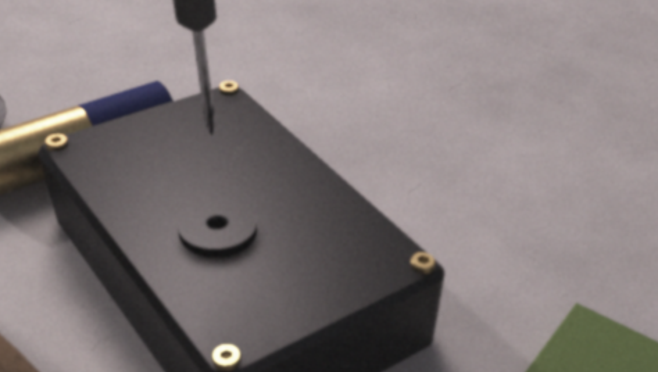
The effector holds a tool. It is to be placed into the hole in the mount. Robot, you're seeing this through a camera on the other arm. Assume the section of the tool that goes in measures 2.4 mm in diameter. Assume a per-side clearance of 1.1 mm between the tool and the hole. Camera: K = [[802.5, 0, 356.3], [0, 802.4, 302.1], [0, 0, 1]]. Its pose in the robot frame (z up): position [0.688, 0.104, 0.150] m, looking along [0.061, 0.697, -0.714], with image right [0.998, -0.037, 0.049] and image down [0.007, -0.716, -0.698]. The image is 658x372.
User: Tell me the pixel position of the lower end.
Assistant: (211, 134)

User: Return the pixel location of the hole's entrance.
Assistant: (217, 222)

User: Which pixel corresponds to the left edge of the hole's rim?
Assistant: (207, 223)

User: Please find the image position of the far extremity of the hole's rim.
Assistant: (216, 216)

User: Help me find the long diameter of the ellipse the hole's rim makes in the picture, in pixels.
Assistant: 19 px

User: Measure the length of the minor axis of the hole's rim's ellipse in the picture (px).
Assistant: 12 px

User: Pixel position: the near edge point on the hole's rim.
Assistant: (217, 228)

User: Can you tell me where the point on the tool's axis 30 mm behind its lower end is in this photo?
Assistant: (196, 17)

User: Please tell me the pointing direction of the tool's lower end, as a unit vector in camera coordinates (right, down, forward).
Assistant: [-0.04, 0.61, 0.79]

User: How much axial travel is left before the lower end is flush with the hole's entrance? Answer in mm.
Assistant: 25.3 mm

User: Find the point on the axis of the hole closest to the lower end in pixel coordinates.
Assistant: (208, 136)

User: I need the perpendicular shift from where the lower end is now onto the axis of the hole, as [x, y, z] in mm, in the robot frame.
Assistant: [-0.6, -0.7, 0.0]

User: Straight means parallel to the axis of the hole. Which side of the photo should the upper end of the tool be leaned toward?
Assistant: The right.

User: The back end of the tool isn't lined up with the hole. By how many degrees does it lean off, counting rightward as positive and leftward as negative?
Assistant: -2°

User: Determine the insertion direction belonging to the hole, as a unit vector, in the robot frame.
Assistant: [0.00, 0.00, -1.00]

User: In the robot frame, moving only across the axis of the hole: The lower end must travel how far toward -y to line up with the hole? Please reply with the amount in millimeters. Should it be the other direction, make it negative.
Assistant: 0.7

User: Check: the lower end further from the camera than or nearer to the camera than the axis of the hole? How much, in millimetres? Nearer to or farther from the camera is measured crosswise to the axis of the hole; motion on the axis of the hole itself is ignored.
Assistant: Further, 0.6 mm

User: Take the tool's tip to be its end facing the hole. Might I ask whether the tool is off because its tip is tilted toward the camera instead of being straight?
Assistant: No
